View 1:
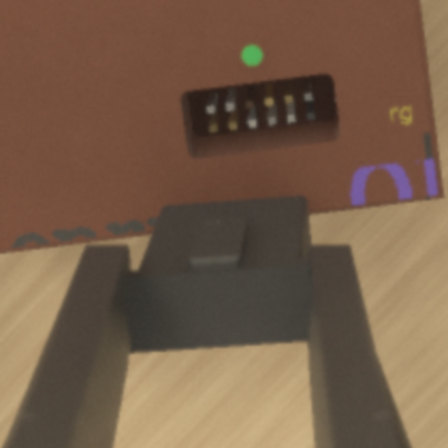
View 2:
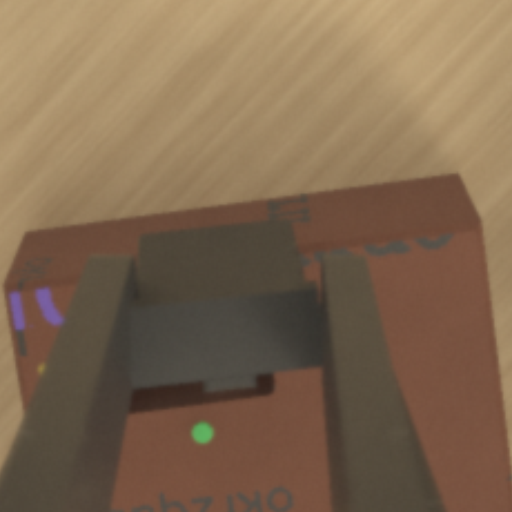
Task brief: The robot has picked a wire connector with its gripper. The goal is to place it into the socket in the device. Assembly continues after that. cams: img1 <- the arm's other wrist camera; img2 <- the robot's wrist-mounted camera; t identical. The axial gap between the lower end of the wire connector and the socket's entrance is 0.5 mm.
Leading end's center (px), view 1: (236, 230)
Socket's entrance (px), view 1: (260, 116)
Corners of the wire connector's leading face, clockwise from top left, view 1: (160, 204), (307, 193), (313, 255), (166, 266)
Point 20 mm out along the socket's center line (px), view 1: (257, 170)
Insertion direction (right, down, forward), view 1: [0.02, -0.14, 0.99]
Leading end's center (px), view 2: (217, 257)
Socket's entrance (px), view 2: (193, 371)
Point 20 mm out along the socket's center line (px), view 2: (187, 458)
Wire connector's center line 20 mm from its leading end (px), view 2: (224, 329)
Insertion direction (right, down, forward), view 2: [-0.02, -0.14, 0.99]
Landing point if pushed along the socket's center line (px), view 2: (217, 255)
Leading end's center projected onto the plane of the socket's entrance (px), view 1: (236, 228)

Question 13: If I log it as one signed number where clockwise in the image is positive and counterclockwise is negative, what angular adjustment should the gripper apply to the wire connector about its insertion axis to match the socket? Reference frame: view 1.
-2°

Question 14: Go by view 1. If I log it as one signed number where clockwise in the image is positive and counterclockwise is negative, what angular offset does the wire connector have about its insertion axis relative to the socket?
2°

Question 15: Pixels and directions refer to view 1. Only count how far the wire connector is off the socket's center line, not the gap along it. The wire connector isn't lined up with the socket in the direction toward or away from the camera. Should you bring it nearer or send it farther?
Nearer

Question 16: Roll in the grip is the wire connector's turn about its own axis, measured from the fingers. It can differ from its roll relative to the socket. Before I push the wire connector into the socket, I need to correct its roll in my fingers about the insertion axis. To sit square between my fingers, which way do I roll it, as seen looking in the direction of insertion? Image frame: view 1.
Clockwise

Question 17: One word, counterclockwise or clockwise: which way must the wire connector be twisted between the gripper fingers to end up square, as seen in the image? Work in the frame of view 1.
clockwise

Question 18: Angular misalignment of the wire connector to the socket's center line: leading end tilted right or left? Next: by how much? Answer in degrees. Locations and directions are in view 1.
Right, 2°

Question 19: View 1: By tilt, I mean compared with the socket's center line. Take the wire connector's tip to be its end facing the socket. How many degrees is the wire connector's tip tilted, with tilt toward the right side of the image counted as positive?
2°

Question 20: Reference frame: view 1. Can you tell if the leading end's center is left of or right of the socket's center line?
Left

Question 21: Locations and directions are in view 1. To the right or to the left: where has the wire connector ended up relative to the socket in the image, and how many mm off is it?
To the left, 1.6 mm

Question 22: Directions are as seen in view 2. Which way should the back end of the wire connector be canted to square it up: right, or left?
It should be canted left.
